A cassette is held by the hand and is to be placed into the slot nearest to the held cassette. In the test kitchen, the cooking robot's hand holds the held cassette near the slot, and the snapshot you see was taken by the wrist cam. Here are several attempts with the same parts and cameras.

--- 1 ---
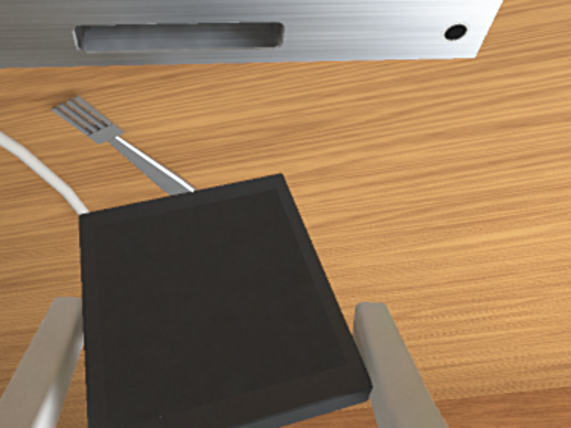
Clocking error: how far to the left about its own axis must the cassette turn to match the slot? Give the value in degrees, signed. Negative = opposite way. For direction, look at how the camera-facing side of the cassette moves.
0
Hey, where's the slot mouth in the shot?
(180, 37)
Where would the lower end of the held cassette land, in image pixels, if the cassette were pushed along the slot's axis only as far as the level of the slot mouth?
(185, 100)

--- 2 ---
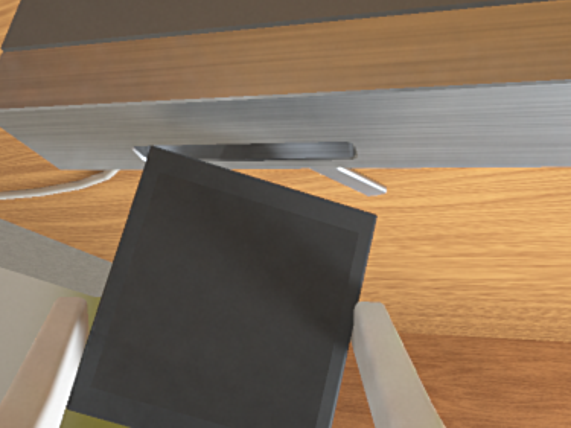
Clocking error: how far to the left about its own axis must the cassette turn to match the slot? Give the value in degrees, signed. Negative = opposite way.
+28
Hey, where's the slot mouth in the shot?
(239, 152)
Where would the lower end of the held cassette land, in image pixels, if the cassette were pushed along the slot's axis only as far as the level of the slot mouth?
(266, 146)

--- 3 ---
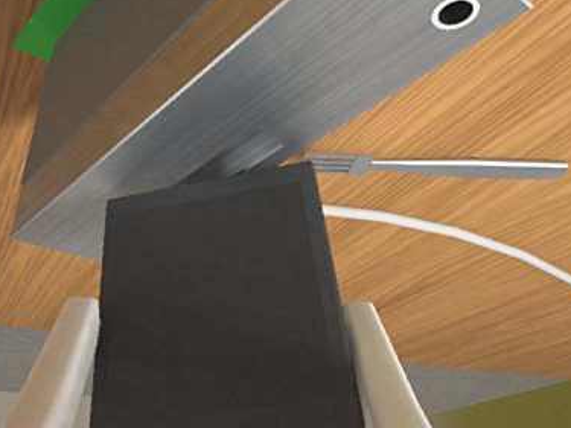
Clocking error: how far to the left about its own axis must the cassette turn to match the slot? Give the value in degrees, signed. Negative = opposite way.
+36
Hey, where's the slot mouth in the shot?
(199, 184)
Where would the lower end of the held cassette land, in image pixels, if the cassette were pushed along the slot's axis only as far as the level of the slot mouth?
(209, 178)

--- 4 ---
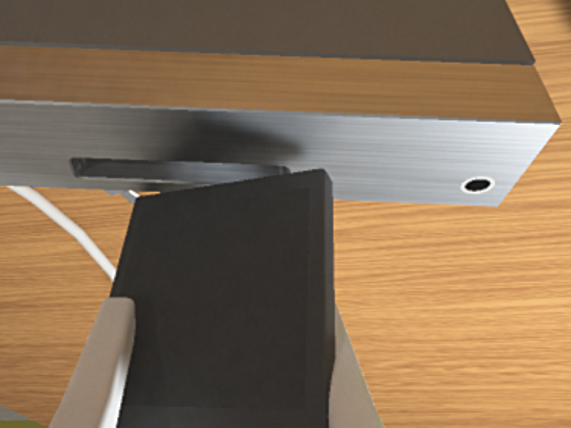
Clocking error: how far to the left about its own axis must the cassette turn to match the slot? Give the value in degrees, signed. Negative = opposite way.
-27
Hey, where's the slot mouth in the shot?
(179, 172)
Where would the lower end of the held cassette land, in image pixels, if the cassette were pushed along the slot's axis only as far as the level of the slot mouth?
(228, 179)

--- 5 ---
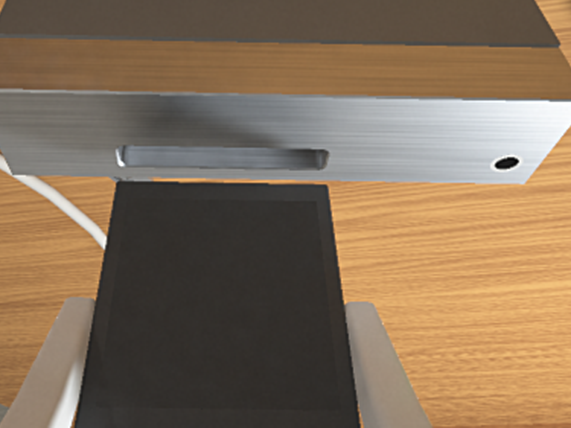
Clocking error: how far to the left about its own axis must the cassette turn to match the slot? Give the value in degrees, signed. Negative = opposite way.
0
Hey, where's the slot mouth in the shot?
(222, 158)
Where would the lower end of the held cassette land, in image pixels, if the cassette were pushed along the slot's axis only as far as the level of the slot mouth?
(222, 158)

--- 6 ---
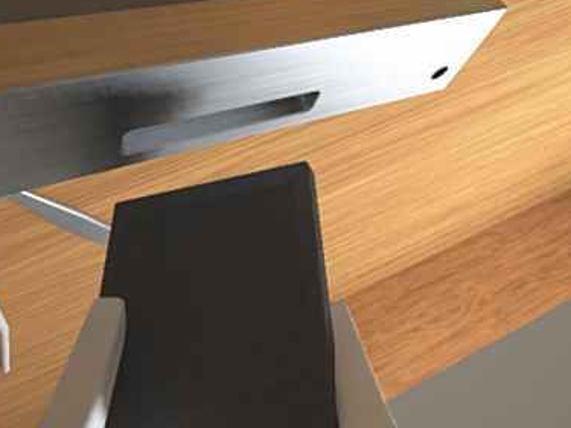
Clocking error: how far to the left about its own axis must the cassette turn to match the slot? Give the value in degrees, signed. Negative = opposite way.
-36
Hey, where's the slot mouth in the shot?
(227, 121)
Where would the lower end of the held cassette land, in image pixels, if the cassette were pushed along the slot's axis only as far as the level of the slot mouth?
(194, 152)

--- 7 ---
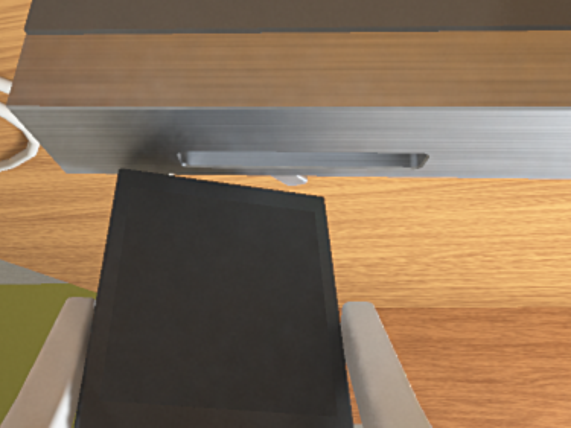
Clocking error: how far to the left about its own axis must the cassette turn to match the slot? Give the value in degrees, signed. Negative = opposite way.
+17
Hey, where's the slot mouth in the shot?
(300, 160)
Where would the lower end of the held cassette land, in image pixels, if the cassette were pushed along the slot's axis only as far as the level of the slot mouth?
(222, 182)

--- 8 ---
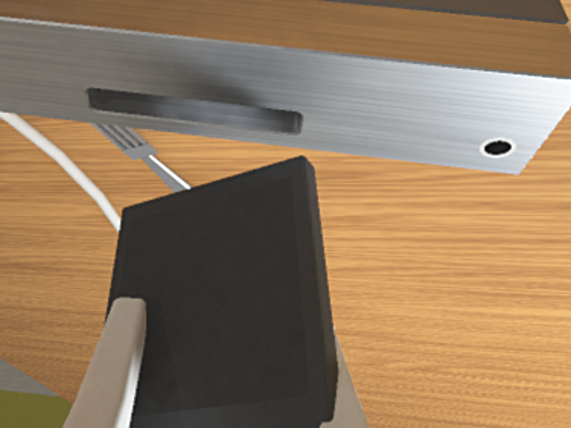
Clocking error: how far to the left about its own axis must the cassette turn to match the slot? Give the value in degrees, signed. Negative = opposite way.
-30
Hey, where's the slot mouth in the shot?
(192, 112)
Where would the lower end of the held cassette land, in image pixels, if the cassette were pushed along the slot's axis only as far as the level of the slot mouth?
(220, 143)
